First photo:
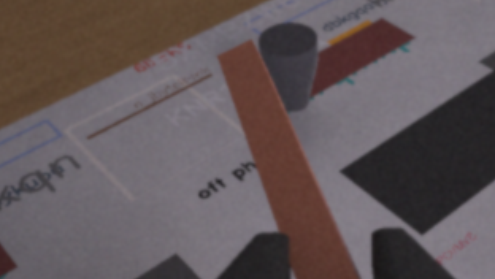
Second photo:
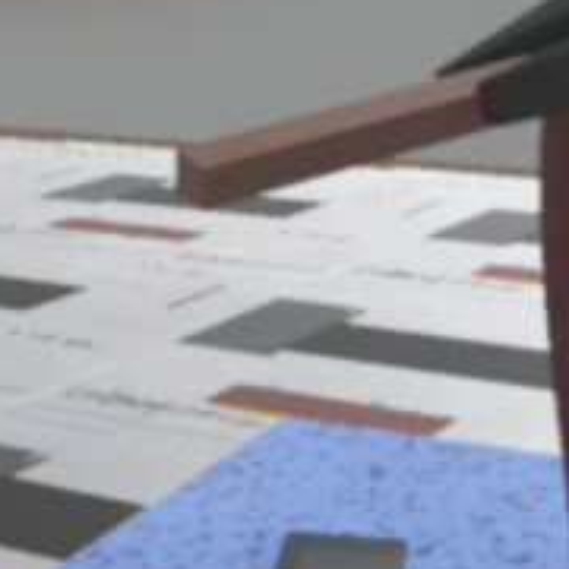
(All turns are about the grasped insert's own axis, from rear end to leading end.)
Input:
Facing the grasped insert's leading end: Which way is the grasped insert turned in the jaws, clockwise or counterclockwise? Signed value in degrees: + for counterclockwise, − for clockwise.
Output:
-19
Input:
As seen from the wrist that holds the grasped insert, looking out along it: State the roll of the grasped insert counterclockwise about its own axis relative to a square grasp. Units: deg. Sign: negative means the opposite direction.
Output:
19
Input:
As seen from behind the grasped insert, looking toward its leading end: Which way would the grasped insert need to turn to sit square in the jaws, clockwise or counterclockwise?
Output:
clockwise
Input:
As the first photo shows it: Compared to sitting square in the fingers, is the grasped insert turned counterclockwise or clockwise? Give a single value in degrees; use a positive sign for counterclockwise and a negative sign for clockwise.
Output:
19
